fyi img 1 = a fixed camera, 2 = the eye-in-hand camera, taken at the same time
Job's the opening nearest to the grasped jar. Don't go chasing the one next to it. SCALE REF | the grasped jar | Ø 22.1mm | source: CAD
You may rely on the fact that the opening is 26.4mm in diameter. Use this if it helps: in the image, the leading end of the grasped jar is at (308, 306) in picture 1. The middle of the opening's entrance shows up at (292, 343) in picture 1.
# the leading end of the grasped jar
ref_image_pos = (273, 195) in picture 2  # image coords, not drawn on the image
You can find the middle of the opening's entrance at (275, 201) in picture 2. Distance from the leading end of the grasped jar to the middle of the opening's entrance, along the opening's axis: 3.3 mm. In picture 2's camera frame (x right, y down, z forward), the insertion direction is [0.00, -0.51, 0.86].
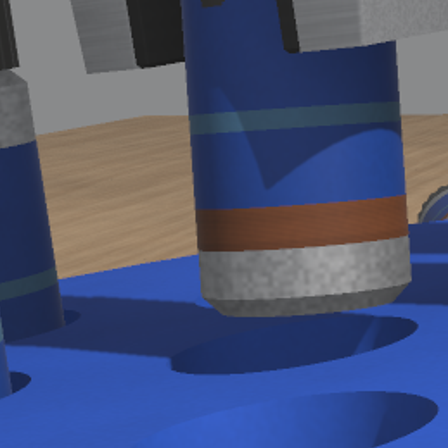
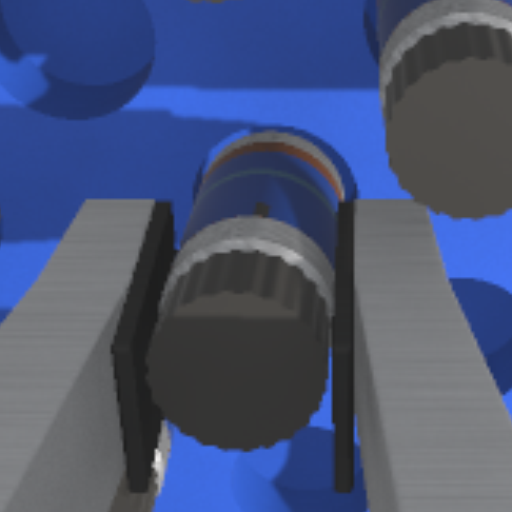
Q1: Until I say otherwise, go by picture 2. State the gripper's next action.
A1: Tilt the grasped jar's rear end 6° farther from the camera, pivoting on its leading end. Move the grasped jar 2.7 mm farther from the camera. Then push it straight in.
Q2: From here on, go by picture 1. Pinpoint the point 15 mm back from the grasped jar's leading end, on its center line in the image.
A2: (298, 165)
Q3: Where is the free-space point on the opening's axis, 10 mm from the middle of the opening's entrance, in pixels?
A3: (279, 250)
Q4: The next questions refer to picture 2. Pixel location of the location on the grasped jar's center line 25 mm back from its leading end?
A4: (260, 259)
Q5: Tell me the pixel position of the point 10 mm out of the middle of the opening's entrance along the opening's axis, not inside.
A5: (271, 231)
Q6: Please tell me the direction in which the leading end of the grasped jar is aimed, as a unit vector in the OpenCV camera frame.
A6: [0.01, -0.42, 0.91]
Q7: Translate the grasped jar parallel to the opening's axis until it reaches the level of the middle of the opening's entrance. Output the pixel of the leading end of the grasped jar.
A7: (275, 186)
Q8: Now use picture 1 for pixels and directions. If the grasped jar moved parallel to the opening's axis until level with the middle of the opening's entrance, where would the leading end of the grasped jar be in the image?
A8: (312, 337)
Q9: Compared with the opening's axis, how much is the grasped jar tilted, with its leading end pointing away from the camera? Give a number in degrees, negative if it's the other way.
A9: -4
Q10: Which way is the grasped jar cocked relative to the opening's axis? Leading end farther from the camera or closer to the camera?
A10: closer
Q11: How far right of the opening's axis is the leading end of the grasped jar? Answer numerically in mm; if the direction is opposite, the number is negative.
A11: 2.1
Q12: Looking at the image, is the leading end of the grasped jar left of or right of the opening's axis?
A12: right
